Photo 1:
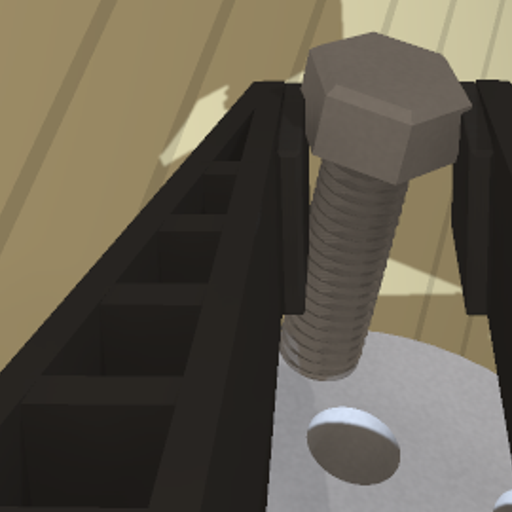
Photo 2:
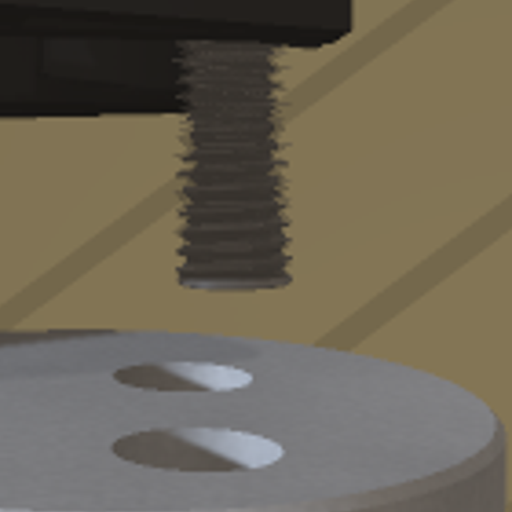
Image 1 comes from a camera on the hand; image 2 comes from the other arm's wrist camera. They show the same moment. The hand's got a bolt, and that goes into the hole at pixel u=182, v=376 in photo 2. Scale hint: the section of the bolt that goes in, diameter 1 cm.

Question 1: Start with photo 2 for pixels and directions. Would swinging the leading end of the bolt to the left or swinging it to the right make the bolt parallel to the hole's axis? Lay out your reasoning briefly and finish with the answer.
Leading end at [234, 283]
10 mm back along its center line: [232, 164]
If it were straight, that would be at [235, 164]
The difference has a component of 3.2 px to the left
At about 12.08 px/mm, that's 3.2 / 12.08 = 0.3 mm
Its rear end leans asin(0.3 / 10) = 2° that way, so its leading end points to the right
Answer: left
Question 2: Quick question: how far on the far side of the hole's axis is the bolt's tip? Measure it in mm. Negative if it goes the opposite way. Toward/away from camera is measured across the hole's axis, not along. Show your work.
Photo 2: leading end at [234, 283], hole at [182, 376]
Photo 1: leading end at [318, 352], hole at [353, 444]
Let g be the gap along the axis, d the offset away from photo 2's camera, and s the offset to the right in photo 2
s ≈ 4.1 mm
In photo 2 it looks 7.7 mm out along the axis: 0.98 g + 0.21 d = 7.7
In photo 1 it looks -7.3 mm across the axis (right is positive): -0.99 d + 0.11 s = -7.3
Solving: g = 6.2 mm, d = 7.8 mm
Answer: 7.8
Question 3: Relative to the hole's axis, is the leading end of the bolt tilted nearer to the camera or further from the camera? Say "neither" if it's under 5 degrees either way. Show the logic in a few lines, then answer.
If it were straight, the bolt would be seen about 82° from end-on
It's seen about 83° from end-on
Its rear end leans 83 - 82 = 1° further from the camera, so its leading end points nearer to the camera
Answer: neither
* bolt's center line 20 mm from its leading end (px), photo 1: [353, 215]
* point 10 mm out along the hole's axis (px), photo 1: [375, 379]
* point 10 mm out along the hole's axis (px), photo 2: [183, 250]
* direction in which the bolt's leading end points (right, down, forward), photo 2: [0.02, 1.00, 0.03]
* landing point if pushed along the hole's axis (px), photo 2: [233, 358]
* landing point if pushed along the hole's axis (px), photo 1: [306, 391]
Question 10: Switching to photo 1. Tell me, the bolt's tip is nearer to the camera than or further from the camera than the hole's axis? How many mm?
5.2 mm further
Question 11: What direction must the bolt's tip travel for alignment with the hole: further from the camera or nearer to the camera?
nearer
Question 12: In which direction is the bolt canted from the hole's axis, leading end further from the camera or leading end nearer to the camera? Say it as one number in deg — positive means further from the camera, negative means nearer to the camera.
1
